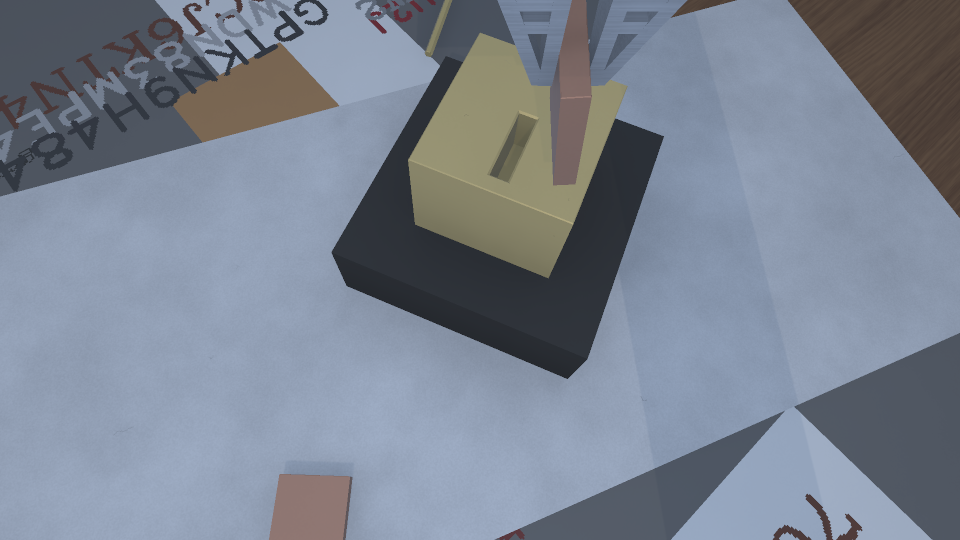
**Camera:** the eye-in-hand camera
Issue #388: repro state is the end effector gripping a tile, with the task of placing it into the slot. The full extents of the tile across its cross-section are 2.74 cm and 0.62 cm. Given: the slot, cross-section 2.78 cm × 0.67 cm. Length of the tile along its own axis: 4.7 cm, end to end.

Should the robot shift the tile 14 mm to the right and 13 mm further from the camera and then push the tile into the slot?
Not yet. That move goes the wrong way. Tilt the tile's back end 6° to the right and 11° further from the camera, pivoting on its tip. Turn it 23° clockwise, as seen from its back end. Move the tile 14 mm to the left and 13 mm further from the camera. Then push it straight in.

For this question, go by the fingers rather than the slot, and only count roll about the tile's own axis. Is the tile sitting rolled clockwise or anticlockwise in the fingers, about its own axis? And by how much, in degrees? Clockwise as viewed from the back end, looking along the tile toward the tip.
0°
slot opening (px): (514, 145)
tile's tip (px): (562, 140)
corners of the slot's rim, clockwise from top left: (519, 111), (537, 118), (508, 180), (489, 173)
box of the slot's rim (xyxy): [489, 111, 537, 180]
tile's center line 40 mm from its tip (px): (571, 57)
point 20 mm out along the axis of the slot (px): (521, 106)
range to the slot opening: 19.3 cm
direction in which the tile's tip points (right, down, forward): [0.10, 0.23, 0.97]
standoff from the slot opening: 25 mm
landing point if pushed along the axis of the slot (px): (547, 186)
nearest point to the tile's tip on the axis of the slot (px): (523, 95)
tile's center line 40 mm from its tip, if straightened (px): (597, 32)
